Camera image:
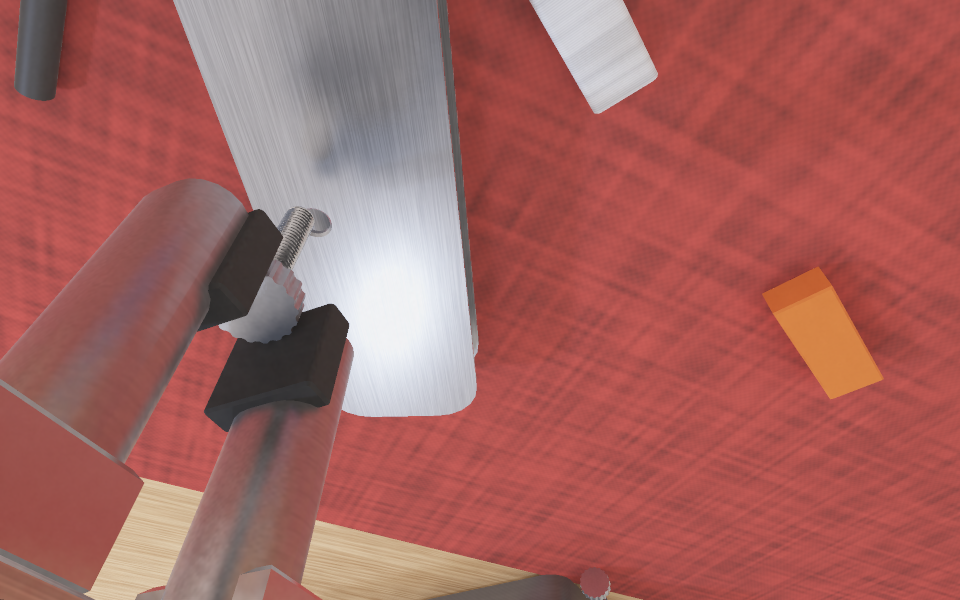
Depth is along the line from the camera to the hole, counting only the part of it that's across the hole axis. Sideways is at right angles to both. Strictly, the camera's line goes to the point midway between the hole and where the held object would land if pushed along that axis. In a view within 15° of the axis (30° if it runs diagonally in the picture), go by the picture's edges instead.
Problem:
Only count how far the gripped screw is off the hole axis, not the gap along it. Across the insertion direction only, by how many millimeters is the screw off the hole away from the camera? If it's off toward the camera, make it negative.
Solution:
-7 mm
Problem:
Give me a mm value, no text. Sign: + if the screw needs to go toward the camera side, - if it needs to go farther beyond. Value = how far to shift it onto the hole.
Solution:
-7
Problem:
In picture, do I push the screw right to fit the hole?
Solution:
Yes
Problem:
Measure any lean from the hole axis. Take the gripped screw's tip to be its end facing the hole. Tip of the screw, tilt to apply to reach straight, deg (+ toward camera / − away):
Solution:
5°
